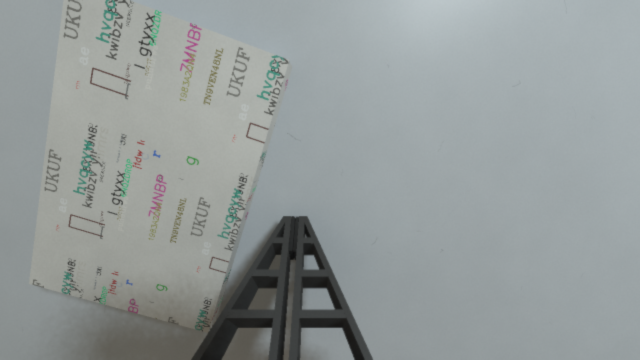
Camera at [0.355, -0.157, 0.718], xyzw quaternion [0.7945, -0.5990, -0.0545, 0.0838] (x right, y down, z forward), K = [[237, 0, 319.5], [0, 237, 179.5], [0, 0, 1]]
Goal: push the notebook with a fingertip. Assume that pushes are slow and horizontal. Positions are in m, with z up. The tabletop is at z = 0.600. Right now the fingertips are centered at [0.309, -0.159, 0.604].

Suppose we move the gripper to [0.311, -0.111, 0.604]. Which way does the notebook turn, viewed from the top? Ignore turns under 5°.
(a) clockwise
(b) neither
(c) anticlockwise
b

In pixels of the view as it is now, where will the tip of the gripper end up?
[203, 193]
